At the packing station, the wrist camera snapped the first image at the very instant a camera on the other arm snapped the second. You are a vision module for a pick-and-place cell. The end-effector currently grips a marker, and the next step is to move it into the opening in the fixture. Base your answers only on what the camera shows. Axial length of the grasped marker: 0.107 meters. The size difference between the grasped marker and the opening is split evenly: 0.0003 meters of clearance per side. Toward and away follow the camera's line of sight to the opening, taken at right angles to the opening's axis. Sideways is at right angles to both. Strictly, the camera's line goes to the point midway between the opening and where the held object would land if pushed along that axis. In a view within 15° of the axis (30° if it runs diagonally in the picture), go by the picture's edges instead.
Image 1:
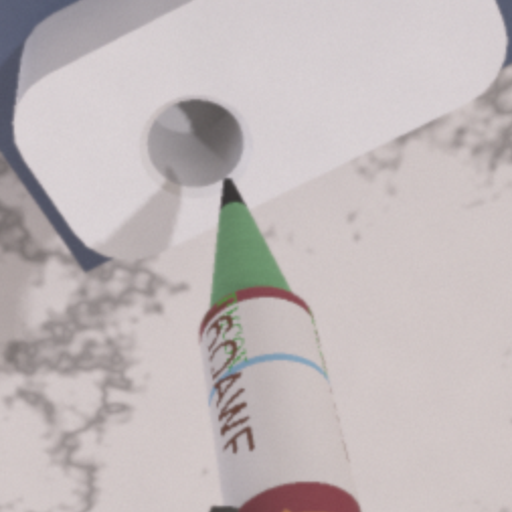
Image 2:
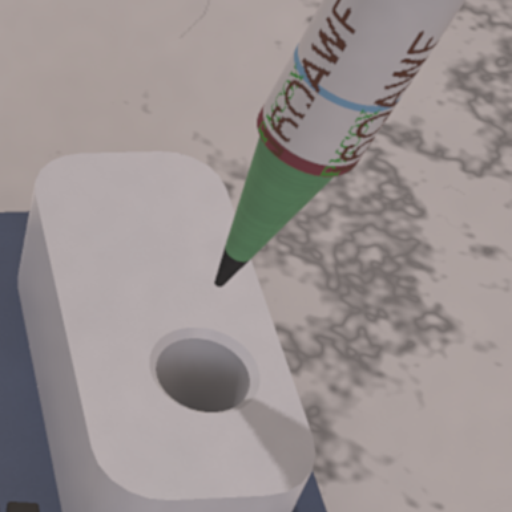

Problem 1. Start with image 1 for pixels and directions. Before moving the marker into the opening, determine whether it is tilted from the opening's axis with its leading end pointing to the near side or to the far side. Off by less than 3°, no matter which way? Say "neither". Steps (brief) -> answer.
Leading end at (227, 181)
50 mm back along its center line: (267, 382)
If it were straight, that would be at (258, 341)
The difference has a component of 43.9 px to the far side
At about 5.63 px/mm, that's 43.9 / 5.63 = 7.8 mm
Its back end leans asin(7.8 / 50) = 9° that way, so its leading end points to the near side
Answer: Near side

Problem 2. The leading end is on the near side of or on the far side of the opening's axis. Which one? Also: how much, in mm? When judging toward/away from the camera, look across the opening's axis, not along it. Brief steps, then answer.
Image 1: leading end at (227, 181), opening at (196, 147)
Image 2: leading end at (218, 283), opening at (204, 369)
Let g be the gap along the axis, d the offset away from image 1's camera, and s the offset to the right in image 1
s ≈ 4.6 mm
In image 1 it looks 6.6 mm out along the axis: 0.43 g + 0.9 d - 0.02 s = 6.6
In image 2 it looks 16.0 mm out along the axis: 0.65 g + 0.12 d + 0.75 s = 16.0
Solving: g = 19.7 mm, d = -2.0 mm
Answer: 2.0 mm to the near side

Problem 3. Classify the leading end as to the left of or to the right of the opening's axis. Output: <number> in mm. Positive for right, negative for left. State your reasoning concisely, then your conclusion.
Leading end at (227, 181), opening at (196, 147)
Gap along the axis ≈ 19.7 mm
Pushed straight in, it lands at (218, 133)
Its miss has a component of 24.6 px right
Scale that way ≈ 5.33 px/mm
Offset = 24.6 / 5.33 = 4.6 mm
Answer: 4.6

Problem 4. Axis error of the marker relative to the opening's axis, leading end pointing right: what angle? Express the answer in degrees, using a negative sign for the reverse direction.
0
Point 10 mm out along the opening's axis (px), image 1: (200, 171)
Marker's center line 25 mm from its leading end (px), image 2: (274, 193)
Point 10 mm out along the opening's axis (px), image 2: (216, 337)
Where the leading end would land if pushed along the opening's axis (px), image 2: (196, 349)
